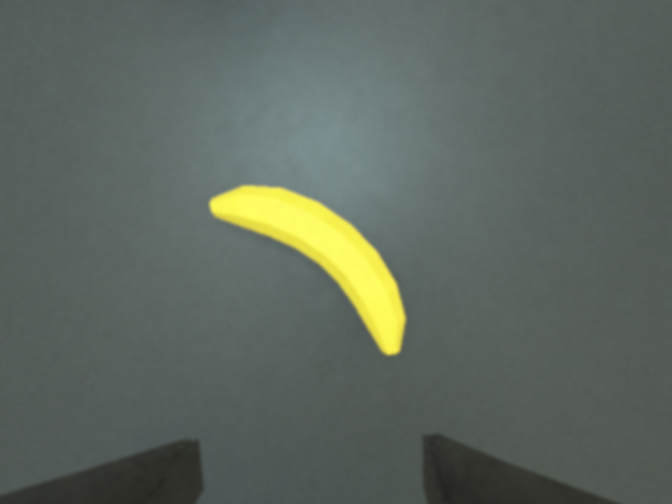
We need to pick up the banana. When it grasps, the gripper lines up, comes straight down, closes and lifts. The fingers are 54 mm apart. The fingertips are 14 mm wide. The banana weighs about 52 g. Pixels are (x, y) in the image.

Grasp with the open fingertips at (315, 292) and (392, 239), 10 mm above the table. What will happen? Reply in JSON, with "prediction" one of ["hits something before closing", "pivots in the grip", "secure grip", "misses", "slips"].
{"prediction": "secure grip"}
